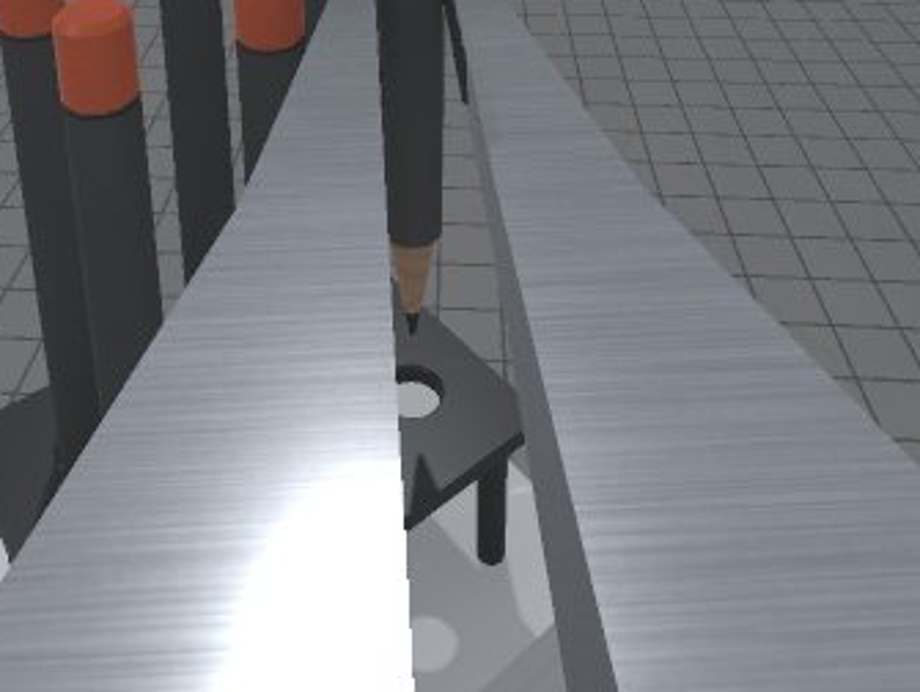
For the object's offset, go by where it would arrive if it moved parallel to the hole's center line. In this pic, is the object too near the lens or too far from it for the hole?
Too near
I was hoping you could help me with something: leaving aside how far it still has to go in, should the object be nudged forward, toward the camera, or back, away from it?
back
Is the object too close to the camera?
Yes.
